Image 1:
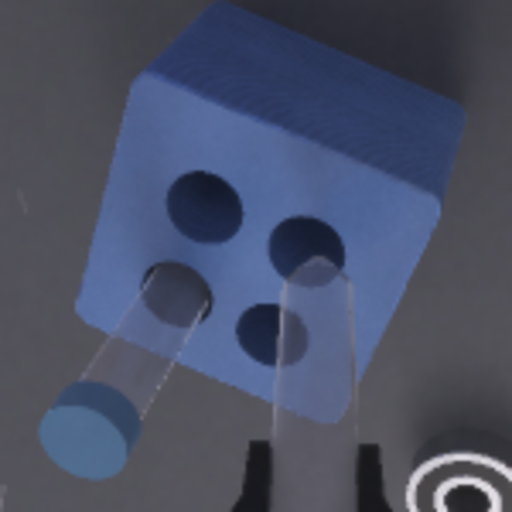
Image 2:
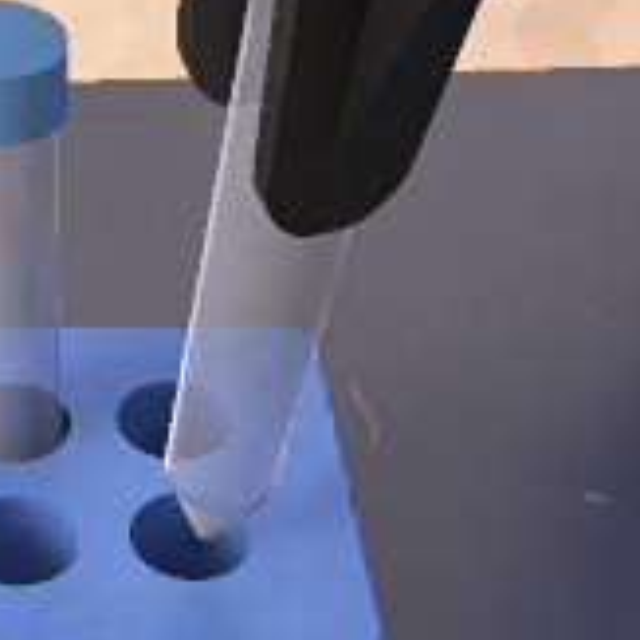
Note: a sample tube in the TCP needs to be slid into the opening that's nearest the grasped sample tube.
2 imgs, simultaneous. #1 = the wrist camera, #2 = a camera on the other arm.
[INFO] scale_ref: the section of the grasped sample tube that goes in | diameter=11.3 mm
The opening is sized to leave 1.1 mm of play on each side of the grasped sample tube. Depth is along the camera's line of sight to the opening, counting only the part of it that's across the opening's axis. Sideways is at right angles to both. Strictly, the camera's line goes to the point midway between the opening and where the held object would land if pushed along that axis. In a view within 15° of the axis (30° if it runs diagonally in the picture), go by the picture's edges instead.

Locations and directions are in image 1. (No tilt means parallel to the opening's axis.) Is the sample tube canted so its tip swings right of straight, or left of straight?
Left

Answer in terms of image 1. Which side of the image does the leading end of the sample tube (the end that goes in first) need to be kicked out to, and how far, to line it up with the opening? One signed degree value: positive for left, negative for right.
-11°

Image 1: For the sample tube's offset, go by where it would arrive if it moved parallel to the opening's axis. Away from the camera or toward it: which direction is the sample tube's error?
Toward the camera.

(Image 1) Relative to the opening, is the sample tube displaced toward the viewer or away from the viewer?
Toward the viewer
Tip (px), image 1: [318, 262]
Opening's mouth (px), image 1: [306, 252]
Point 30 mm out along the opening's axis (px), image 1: [261, 348]
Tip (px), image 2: [207, 528]
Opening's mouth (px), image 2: [191, 534]
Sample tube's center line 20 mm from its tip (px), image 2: [237, 402]
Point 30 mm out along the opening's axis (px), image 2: [210, 295]
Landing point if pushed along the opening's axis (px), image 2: [205, 552]
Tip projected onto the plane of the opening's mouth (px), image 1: [323, 252]

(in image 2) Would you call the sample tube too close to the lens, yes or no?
Yes

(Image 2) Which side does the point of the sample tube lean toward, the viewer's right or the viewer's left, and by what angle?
The viewer's left, 5°
